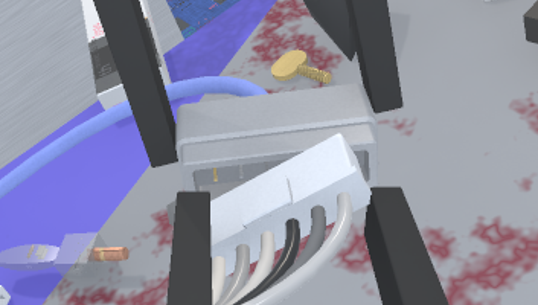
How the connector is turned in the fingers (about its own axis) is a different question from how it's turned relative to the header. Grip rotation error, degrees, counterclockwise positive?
+31.3°
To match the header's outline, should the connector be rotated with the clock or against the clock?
with
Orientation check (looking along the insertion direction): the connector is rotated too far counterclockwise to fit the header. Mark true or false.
True
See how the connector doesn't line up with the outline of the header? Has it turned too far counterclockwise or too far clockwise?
counterclockwise
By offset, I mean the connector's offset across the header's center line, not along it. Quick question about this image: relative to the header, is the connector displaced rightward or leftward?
It's displaced leftward.
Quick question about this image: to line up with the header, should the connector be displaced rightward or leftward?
It should be displaced rightward.
